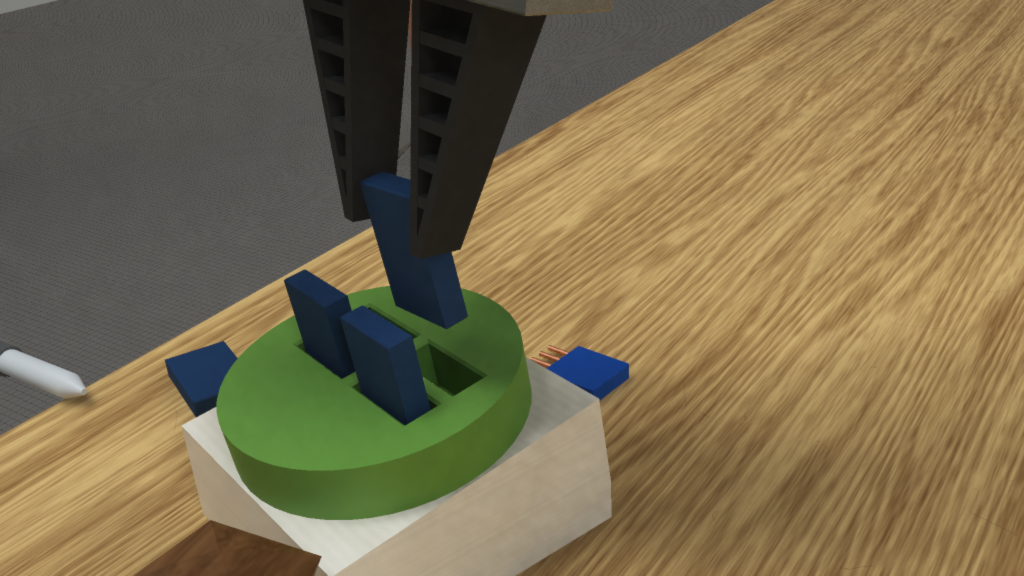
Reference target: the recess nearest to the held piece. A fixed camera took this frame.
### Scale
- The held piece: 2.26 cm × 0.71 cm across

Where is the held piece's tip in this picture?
[431, 312]

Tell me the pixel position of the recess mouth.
[439, 366]

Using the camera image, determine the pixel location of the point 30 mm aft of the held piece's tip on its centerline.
[402, 207]

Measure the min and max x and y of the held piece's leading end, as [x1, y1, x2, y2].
[398, 297, 465, 329]

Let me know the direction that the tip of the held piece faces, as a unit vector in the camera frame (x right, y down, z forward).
[0.20, 0.87, 0.46]

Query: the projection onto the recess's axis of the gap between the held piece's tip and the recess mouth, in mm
17.0 mm

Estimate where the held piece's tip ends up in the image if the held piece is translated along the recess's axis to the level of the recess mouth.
[443, 365]

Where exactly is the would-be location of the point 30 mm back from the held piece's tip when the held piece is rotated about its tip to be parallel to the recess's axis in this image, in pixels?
[407, 209]

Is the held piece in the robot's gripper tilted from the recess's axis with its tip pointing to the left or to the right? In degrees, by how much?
Right, 2°

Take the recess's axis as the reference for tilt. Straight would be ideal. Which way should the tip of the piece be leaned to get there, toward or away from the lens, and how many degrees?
Away from the lens, 4°

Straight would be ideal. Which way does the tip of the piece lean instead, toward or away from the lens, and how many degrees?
Toward the lens, 4°

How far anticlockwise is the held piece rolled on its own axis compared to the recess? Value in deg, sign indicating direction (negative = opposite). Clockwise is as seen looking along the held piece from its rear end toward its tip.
1

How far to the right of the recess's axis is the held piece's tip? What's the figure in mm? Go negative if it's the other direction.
1.1

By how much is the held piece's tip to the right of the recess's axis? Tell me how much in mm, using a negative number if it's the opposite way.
1.1
